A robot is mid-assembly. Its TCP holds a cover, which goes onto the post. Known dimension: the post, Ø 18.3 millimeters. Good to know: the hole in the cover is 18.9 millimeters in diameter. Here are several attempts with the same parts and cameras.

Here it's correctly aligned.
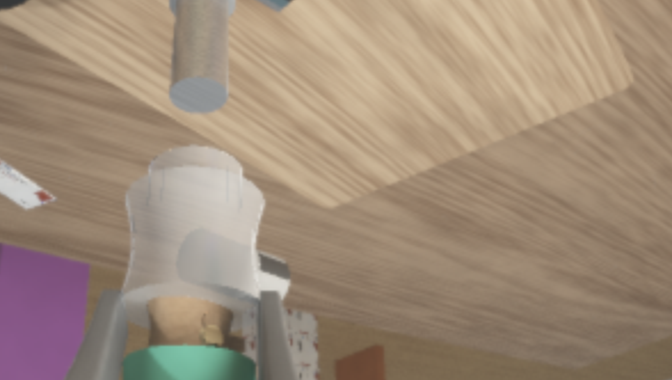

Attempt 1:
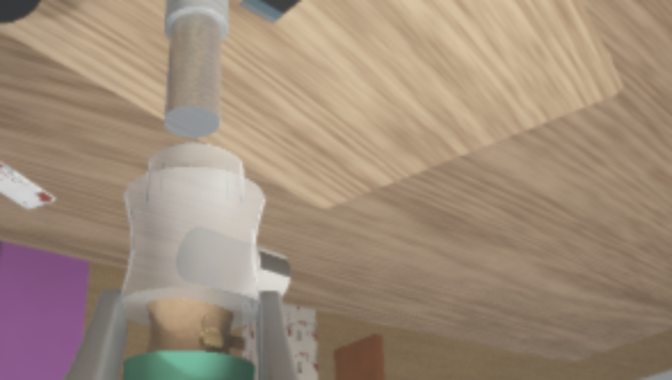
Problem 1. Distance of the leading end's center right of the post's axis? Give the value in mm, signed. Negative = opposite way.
+1.6

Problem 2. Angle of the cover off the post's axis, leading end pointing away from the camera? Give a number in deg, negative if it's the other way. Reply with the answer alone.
-2.5

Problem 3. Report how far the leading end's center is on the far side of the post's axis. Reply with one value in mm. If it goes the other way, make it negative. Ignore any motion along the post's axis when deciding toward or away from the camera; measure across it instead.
-16.8

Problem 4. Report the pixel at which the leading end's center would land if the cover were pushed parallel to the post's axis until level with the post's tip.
(198, 91)

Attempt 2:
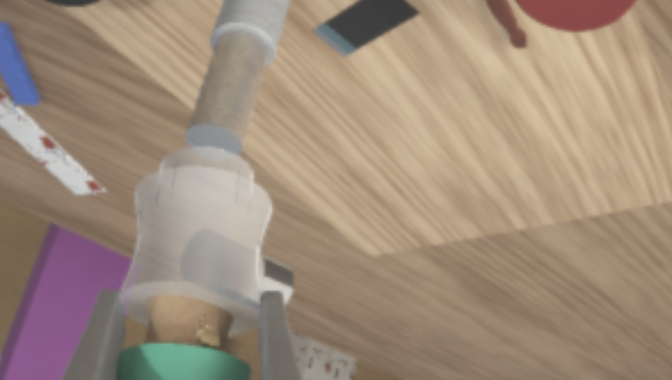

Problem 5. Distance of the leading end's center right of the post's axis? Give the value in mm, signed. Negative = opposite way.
+0.7

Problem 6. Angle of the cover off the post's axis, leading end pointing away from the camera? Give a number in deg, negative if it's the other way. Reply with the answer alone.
+1.5

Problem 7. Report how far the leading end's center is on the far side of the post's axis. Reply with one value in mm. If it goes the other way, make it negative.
-8.0

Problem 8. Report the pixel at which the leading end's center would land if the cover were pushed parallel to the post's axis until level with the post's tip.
(219, 129)

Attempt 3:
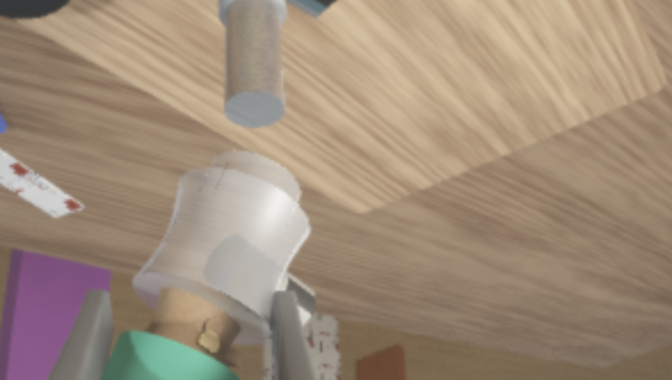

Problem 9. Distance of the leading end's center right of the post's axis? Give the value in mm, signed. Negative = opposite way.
0.0

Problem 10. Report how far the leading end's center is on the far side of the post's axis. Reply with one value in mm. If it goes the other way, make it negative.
+2.2

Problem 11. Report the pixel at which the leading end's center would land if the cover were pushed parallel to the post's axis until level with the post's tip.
(254, 114)

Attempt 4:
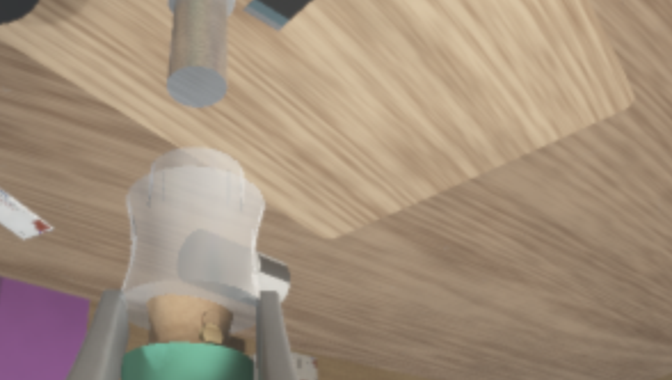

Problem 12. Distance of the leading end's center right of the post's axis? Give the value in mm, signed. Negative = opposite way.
+1.1

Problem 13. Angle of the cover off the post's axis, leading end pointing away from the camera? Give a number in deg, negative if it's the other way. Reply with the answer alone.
-3.0

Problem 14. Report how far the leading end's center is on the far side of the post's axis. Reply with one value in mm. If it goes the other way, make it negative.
+7.9

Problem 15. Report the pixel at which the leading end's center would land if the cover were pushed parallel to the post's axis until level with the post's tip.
(199, 104)

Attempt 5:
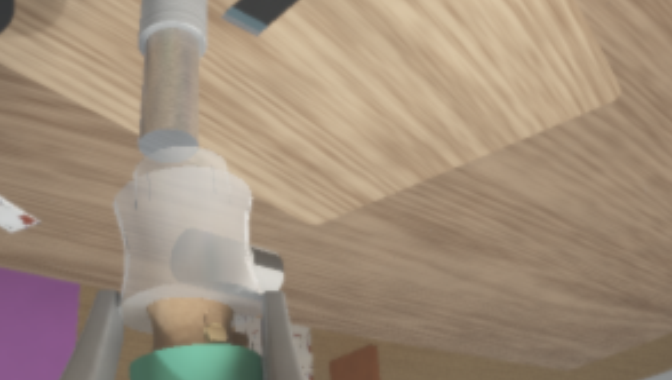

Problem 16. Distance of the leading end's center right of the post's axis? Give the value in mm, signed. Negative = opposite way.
+3.7

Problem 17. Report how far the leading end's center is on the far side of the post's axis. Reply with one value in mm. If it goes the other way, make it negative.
-4.1

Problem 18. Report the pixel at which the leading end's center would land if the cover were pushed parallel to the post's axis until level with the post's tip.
(181, 138)

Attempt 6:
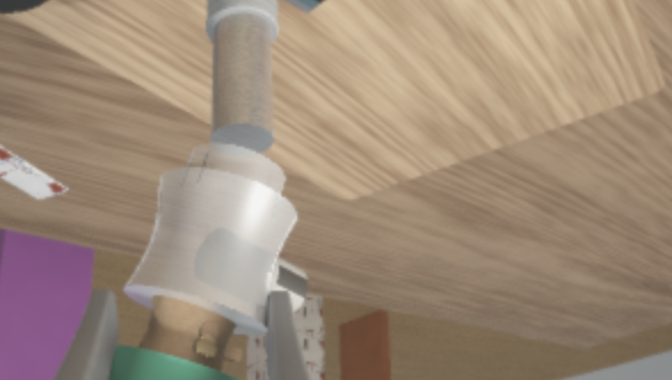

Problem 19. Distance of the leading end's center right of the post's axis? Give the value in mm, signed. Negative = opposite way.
-1.2

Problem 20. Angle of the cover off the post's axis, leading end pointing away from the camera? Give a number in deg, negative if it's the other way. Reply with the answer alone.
-4.9

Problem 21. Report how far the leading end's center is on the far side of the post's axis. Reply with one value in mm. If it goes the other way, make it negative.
-2.7

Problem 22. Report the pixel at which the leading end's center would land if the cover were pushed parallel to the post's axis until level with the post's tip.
(238, 135)

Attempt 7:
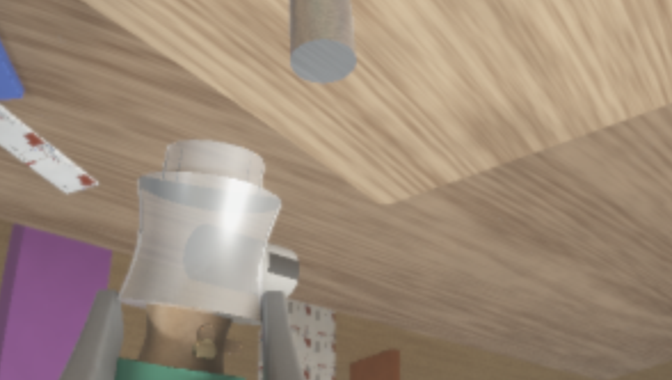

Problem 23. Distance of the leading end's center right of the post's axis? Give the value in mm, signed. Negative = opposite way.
-28.8

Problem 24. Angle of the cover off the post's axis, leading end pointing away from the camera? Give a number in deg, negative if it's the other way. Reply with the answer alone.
-15.4

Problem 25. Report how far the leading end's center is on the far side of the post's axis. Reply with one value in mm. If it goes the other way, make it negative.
+12.8

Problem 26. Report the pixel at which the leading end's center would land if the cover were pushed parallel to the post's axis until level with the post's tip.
(220, 89)
